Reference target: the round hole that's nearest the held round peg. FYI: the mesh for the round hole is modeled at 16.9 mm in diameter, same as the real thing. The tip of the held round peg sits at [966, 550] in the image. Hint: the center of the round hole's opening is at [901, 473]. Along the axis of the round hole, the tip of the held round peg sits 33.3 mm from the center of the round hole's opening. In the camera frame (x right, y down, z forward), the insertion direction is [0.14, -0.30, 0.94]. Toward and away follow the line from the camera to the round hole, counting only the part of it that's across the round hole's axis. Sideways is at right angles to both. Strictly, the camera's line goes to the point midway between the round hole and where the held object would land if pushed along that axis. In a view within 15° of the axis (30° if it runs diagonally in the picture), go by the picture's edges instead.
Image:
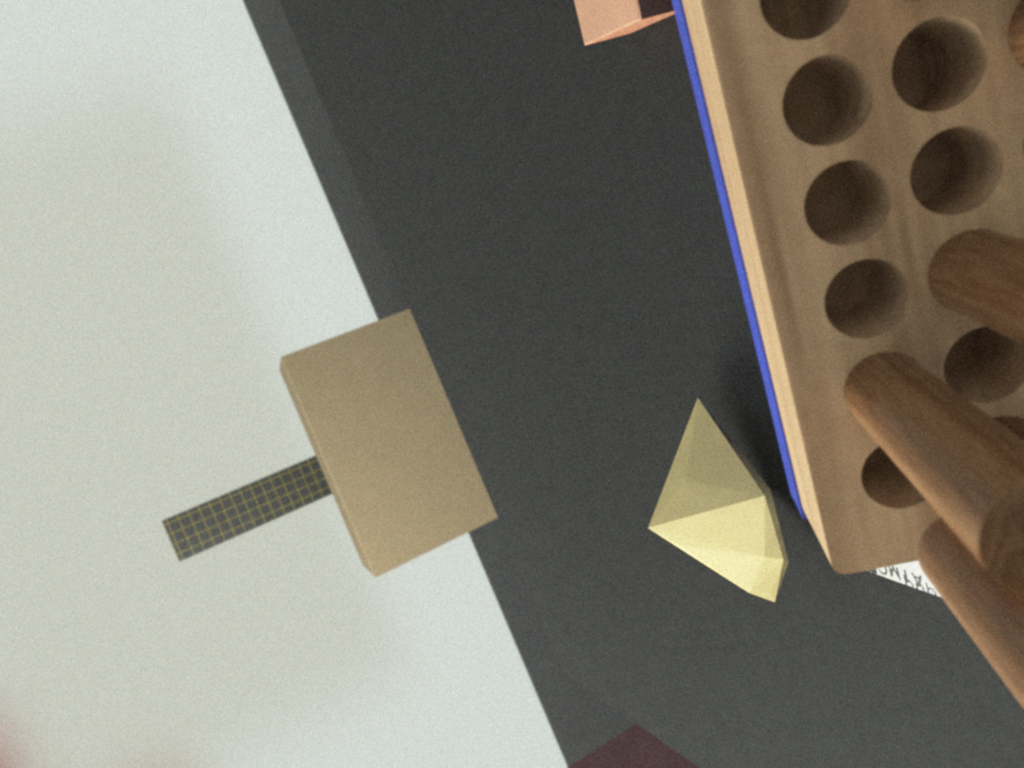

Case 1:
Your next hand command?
It's lined up and straight, so push it straight in.
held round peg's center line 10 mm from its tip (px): [993, 580]
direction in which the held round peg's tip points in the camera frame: [0.13, -0.29, 0.95]
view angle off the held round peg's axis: 36°
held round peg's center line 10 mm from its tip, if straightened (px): [992, 580]
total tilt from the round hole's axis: 1°
